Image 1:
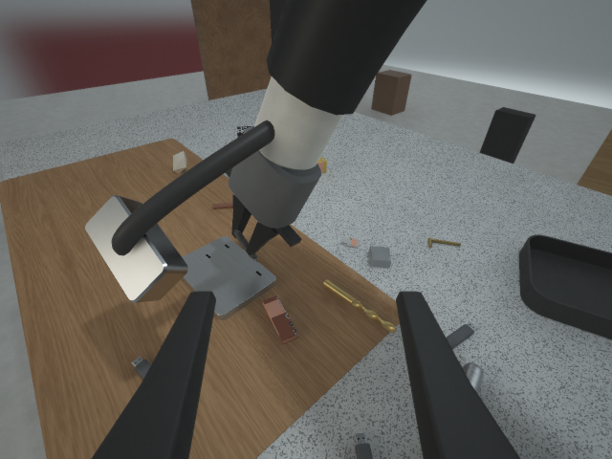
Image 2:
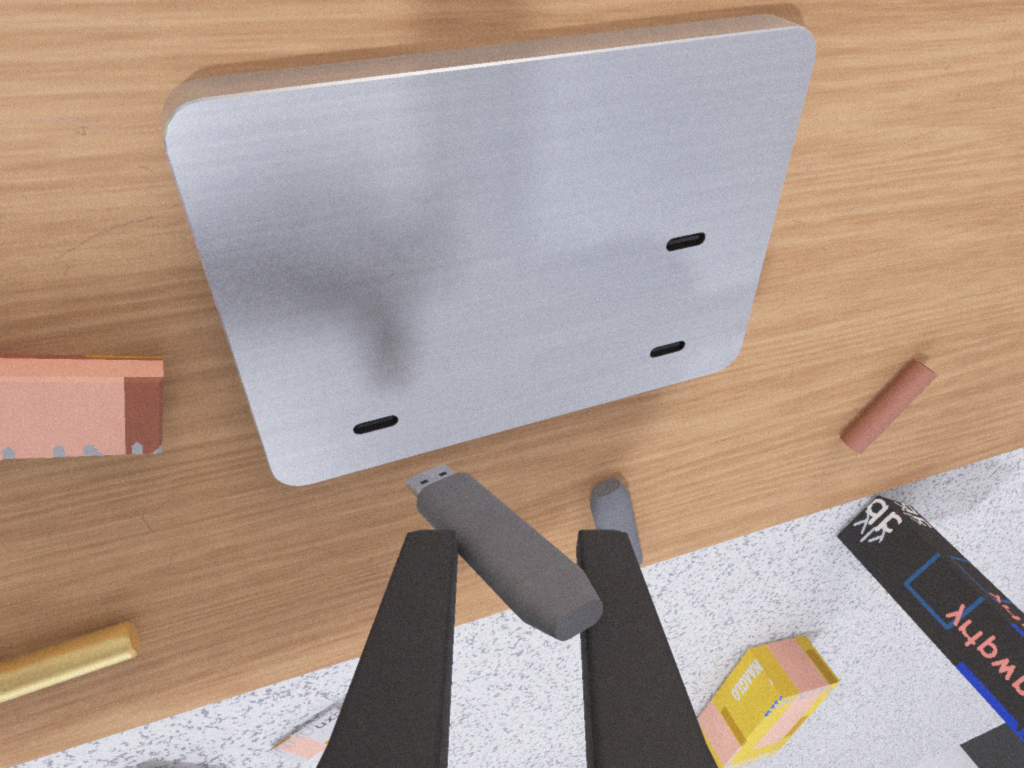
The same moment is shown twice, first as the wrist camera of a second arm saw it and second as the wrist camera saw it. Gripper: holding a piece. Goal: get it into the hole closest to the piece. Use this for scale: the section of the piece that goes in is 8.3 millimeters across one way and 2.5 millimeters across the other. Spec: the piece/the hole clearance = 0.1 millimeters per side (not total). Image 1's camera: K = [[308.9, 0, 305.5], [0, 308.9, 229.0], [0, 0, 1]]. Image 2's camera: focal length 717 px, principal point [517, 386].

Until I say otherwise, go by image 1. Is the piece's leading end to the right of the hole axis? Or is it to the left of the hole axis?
left

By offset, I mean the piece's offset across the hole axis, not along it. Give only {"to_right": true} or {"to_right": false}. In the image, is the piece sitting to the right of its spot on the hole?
{"to_right": false}

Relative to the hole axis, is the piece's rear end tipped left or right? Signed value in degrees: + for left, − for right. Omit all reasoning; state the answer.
+20.3

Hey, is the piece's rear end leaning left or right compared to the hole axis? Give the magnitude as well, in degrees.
20.3° left

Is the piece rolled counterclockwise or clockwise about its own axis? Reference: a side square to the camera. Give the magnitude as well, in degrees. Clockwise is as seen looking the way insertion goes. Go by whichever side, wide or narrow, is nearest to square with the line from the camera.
Unclear from this view: probably between 23.0° clockwise and 20.0° counterclockwise. I'd look again from closer, or from another side.

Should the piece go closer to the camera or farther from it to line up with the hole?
Closer

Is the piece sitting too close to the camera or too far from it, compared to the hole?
Too far

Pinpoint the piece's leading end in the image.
[256, 260]

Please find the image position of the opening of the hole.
[258, 273]

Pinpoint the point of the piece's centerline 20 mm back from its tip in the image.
[248, 248]

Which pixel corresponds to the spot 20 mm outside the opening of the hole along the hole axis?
[257, 260]

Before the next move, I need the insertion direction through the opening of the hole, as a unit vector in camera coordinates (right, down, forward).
[-0.01, 0.78, 0.62]

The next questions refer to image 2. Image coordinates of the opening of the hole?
[376, 424]

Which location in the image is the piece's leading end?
[426, 476]

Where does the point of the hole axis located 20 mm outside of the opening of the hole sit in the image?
[403, 501]

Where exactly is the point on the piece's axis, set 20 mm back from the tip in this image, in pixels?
[481, 527]

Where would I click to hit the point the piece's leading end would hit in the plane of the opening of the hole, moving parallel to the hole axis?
[407, 427]

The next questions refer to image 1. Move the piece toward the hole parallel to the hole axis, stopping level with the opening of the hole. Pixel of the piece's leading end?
[257, 269]
